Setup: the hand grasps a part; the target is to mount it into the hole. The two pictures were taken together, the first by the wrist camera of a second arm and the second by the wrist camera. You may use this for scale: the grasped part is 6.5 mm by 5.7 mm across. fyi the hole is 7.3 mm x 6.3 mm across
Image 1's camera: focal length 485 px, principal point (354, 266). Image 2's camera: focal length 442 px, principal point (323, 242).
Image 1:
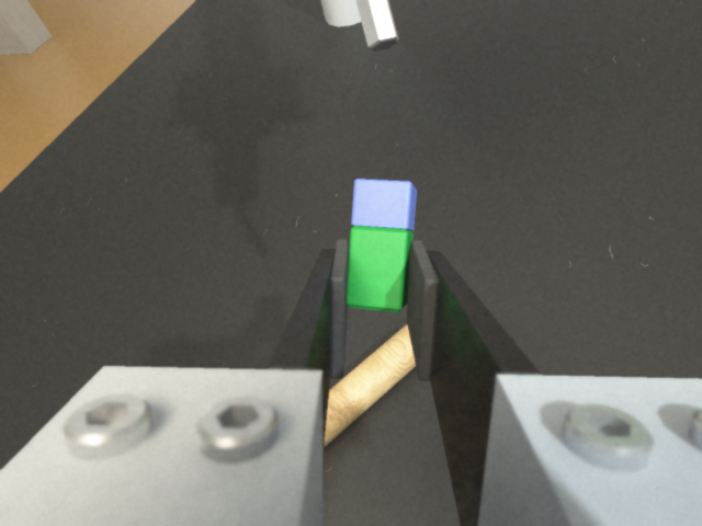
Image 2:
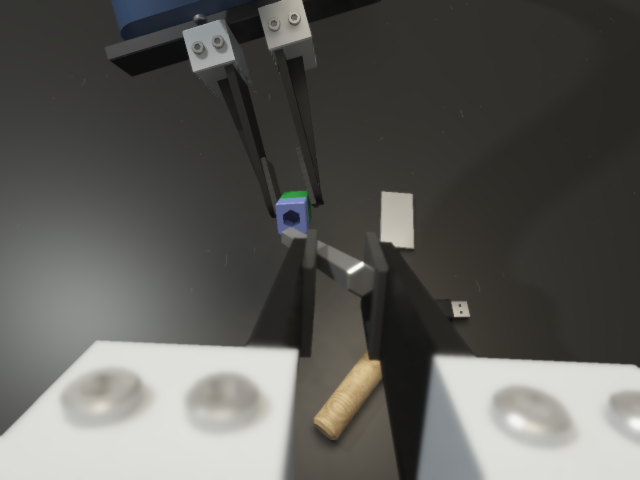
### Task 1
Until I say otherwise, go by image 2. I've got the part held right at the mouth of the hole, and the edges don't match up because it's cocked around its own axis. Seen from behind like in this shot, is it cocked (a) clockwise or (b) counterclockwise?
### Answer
a

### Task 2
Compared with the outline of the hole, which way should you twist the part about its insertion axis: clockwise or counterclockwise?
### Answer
Twist it counterclockwise.

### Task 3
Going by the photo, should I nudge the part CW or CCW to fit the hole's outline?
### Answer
Nudge it 6° CCW.

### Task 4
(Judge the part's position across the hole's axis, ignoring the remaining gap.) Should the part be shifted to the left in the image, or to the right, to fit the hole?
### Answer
It should be shifted to the left.

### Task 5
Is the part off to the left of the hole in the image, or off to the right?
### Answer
It's off to the right.

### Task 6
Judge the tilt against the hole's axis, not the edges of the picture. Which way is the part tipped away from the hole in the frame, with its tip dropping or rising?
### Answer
dropping

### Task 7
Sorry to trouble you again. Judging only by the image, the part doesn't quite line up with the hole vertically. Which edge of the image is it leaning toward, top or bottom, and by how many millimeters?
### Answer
Top, 1 mm

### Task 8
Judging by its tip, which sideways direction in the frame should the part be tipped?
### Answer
Right

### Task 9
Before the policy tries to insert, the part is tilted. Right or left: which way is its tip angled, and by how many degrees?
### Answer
Left, 18 degrees
